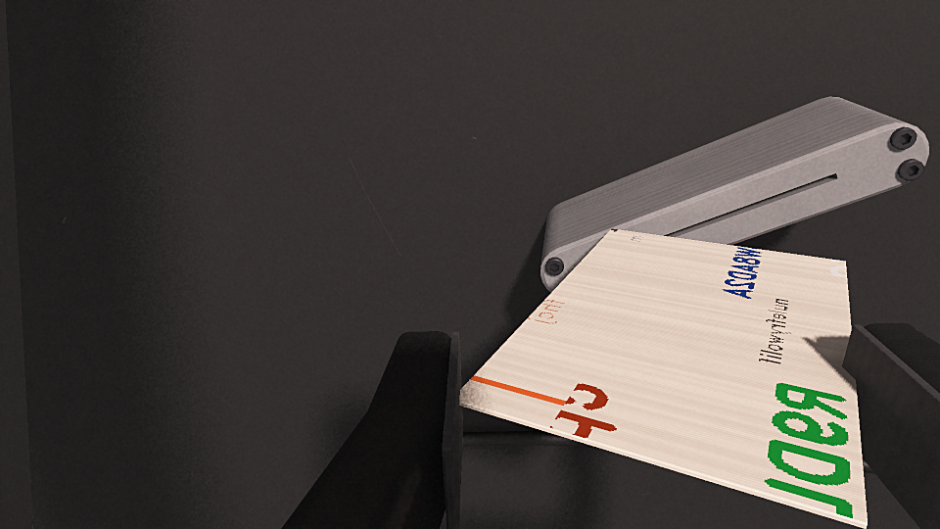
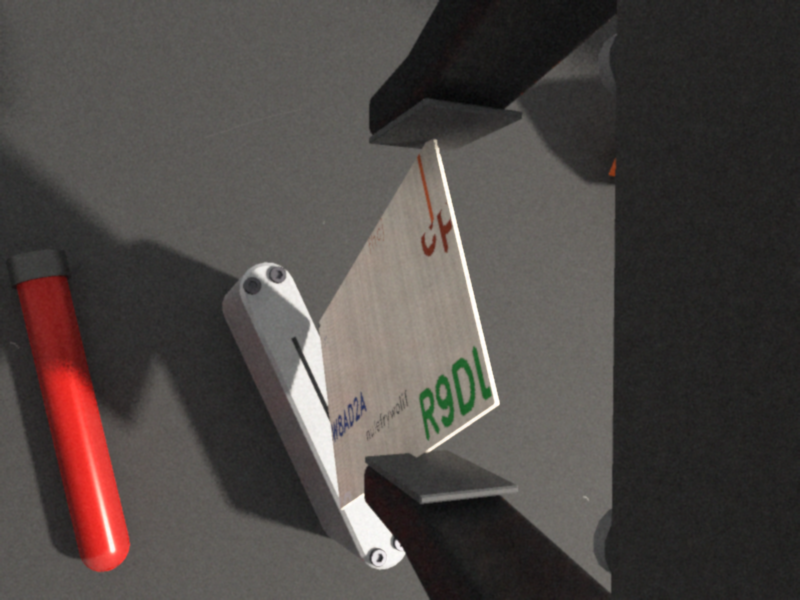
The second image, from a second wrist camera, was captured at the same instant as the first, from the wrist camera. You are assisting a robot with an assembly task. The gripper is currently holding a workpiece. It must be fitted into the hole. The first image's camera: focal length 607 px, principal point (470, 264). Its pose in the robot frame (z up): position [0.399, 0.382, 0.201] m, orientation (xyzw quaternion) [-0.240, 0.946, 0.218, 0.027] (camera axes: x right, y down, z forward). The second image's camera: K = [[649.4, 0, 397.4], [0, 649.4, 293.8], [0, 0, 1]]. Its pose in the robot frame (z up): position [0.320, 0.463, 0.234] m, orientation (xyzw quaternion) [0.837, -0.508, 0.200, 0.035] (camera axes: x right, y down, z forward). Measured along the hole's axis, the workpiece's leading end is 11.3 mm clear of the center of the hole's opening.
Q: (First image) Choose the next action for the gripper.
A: Tilt the workpiece's back end 19 deg to the right, pivoting on its tip. Roll it 24 deg anticlockwise, as seen from its back end. Shift the workpiece 3.1 mm to the right and 3.7 mm toward the top of the picture. Then slide it straight in.
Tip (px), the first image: (719, 245)
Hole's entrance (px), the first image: (724, 216)
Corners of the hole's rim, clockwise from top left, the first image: (625, 249), (832, 174), (834, 179), (627, 254)
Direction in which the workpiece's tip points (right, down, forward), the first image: [0.47, -0.35, 0.81]
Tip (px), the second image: (329, 410)
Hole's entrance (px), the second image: (331, 420)
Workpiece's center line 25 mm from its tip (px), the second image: (356, 379)
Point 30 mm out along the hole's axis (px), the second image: (364, 424)
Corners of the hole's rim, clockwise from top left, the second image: (292, 340), (296, 338), (370, 498), (366, 501)
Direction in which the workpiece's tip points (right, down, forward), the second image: [-0.35, 0.46, 0.81]
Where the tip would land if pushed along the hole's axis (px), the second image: (319, 409)
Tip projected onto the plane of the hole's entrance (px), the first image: (709, 229)
